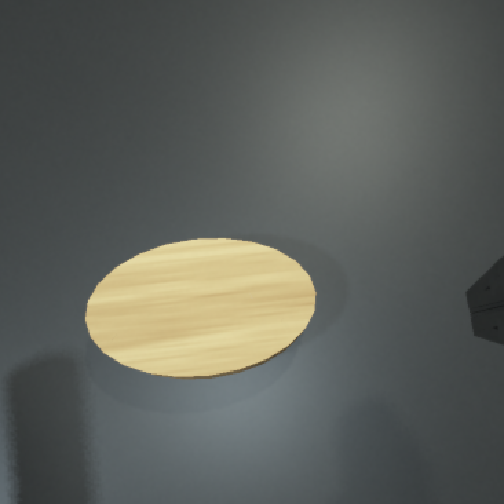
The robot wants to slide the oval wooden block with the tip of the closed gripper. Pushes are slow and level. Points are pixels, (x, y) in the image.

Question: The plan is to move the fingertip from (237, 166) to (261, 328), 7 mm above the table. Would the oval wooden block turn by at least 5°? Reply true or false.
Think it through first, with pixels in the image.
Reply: In the image, it goes mostly down.
The center of mass is at (203, 310).
The push's line passes right of the center of mass.
Pushing down, right of the center of mass, turns it clockwise.
Answer: true
